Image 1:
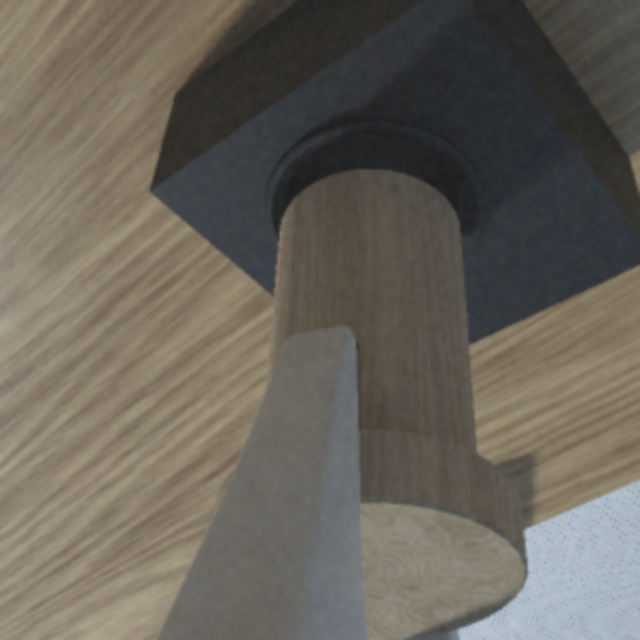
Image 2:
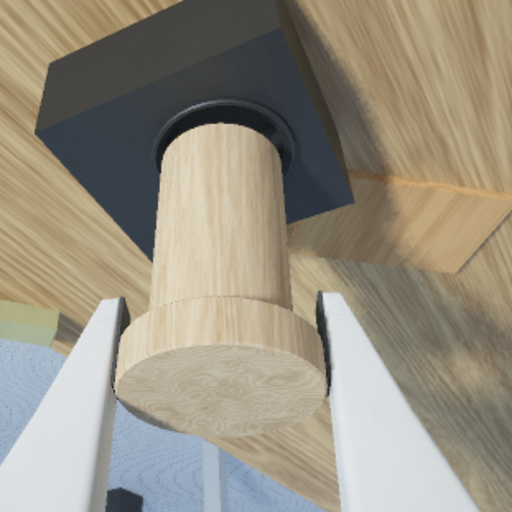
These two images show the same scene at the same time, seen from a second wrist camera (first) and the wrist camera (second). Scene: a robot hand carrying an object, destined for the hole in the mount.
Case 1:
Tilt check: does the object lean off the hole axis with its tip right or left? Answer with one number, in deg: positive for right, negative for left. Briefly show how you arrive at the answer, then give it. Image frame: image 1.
Tip at x=370, y=231
50 mm back along its center line: x=368, y=475
If it were straight, that would be at x=364, y=467
The difference has a component of 4.4 px right
At about 7.03 px/mm, that's 4.4 / 7.03 = 0.6 mm
Its tail end leans asin(0.6 / 50) = 1° that way, so its tip points left
Final answer: -1

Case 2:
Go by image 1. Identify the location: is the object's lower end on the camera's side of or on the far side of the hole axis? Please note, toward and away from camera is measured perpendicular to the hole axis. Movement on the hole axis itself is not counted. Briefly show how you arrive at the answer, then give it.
Image 1: tip at x=370, y=231, hole at x=374, y=216
Image 2: tip at x=221, y=164, hole at x=223, y=160
Let g be the gap along the axis, d the offset away from image 1's camera, and s the offset to the right in image 1
s ≈ -0.7 mm
In image 1 it looks 2.5 mm out along the axis: 0.65 g + 0.76 d = 2.5
In image 2 it looks 1.2 mm out along the axis: 0.68 g - 0.21 d + 0.7 s = 1.2
Solving: g = 2.8 mm, d = 0.9 mm
Final answer: far side

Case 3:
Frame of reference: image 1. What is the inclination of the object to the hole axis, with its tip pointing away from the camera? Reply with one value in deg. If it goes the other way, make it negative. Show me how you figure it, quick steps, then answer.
Tip at x=370, y=231
50 mm back along its center line: x=368, y=475
If it were straight, that would be at x=364, y=467
The difference has a component of 8.7 px away from the camera
At about 3.97 px/mm, that's 8.7 / 3.97 = 2.2 mm
Its tail end leans asin(2.2 / 50) = 3° that way, so its tip points towards the camera
Final answer: -3
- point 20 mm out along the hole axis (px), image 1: x=372, y=297
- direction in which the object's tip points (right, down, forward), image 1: [0.01, -0.79, 0.62]
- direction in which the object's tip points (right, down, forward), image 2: [0.01, -0.79, 0.62]
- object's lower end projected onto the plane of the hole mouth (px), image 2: x=220, y=157
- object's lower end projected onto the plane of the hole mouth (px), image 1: x=370, y=221
